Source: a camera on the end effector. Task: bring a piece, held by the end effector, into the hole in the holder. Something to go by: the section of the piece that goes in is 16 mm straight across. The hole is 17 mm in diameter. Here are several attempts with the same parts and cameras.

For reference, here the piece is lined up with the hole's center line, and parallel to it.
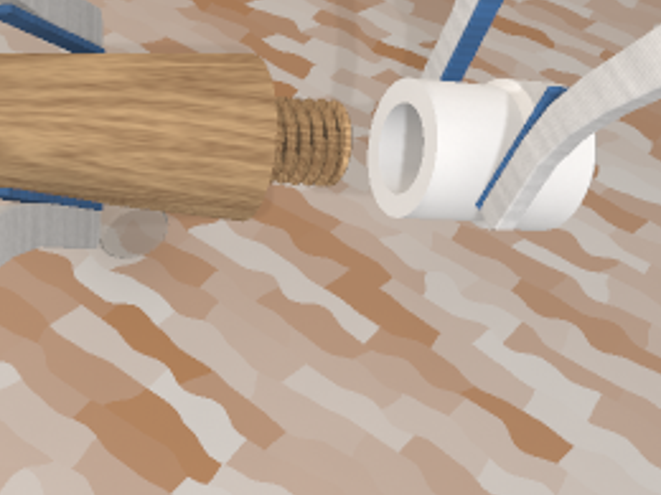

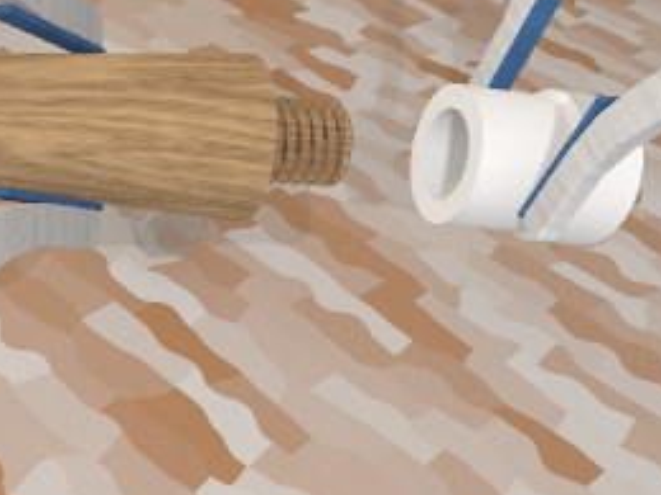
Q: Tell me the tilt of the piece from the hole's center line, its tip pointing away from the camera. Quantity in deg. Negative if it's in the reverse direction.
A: 2
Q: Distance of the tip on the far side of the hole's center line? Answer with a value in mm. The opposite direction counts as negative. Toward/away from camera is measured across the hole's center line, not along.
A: 2.7
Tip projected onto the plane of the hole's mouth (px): [436, 156]
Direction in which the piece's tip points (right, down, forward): [0.94, 0.01, 0.33]

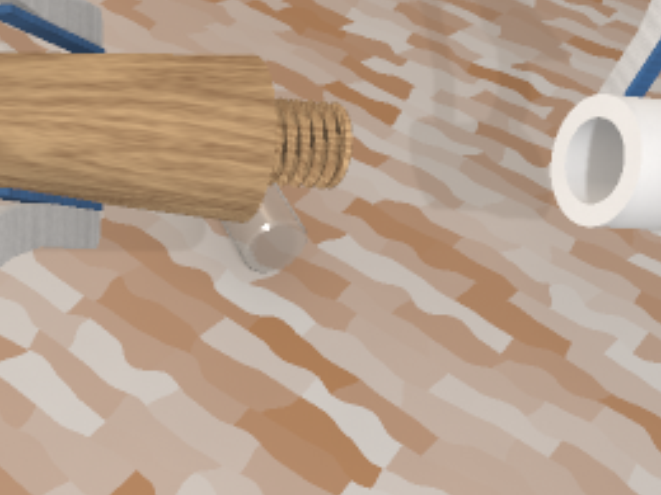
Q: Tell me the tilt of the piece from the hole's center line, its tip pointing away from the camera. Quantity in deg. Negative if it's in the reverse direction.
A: 0
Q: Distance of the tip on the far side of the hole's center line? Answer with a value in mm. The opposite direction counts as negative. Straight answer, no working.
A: 3.8
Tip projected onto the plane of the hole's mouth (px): [580, 163]
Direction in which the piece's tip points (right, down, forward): [0.95, 0.02, 0.32]

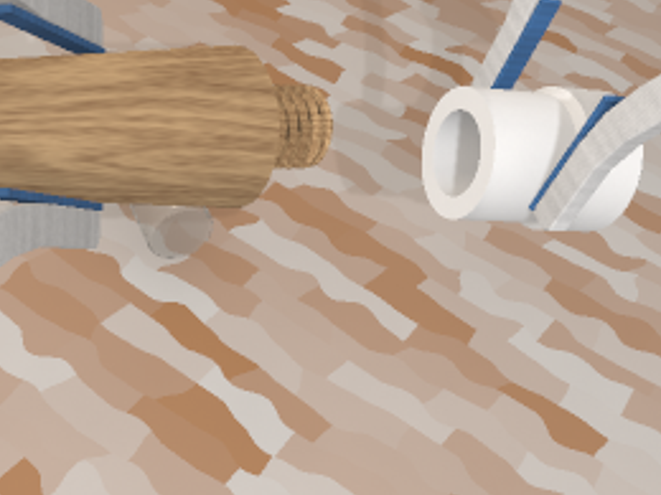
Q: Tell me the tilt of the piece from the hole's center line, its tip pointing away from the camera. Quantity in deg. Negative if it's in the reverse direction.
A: 13
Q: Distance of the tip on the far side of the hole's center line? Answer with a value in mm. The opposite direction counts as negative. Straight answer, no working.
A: 5.8
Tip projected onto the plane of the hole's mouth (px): [441, 136]
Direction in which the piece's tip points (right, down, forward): [0.85, -0.09, 0.52]

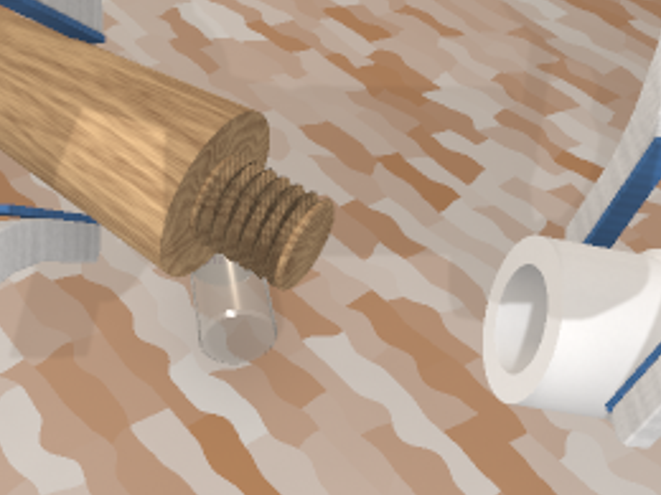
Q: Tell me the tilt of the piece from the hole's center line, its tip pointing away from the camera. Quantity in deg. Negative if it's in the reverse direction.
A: -29
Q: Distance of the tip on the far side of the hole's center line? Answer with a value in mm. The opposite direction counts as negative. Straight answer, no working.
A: 4.4
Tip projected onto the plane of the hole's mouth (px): [513, 284]
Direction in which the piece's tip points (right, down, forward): [0.81, 0.48, -0.33]

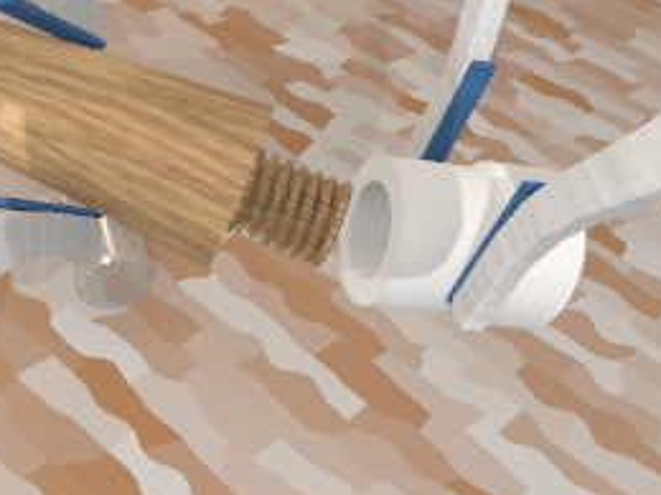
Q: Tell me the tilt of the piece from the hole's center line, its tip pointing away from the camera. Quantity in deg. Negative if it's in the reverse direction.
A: -14
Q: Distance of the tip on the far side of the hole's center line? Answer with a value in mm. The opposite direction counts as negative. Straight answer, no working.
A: 0.4
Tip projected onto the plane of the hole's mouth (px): [367, 230]
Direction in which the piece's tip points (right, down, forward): [0.93, 0.37, 0.06]

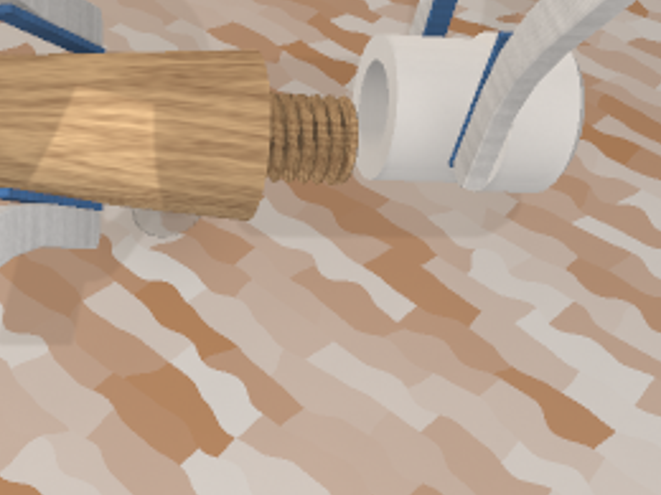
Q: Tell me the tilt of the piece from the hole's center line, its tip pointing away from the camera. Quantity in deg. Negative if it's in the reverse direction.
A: 2
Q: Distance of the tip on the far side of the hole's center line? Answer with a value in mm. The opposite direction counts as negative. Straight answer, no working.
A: -4.4
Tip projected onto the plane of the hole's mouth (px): [378, 142]
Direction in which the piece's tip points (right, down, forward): [0.98, 0.02, 0.21]

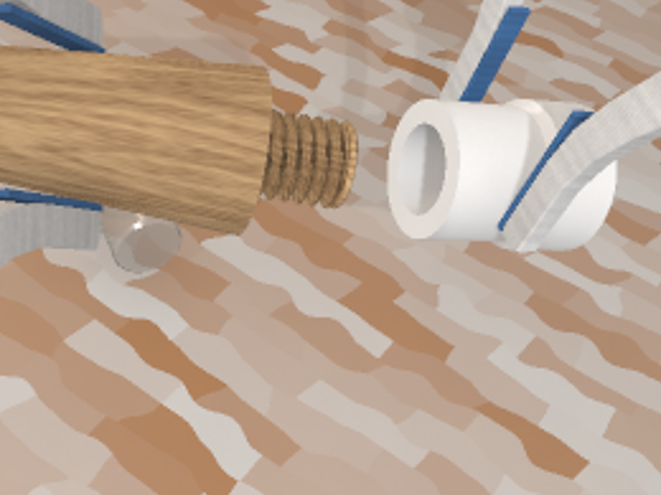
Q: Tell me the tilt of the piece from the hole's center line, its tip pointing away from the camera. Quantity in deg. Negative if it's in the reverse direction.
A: -8
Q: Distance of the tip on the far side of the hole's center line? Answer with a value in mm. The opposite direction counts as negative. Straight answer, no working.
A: -4.2
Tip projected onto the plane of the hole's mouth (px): [432, 171]
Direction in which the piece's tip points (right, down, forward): [0.97, 0.12, 0.20]
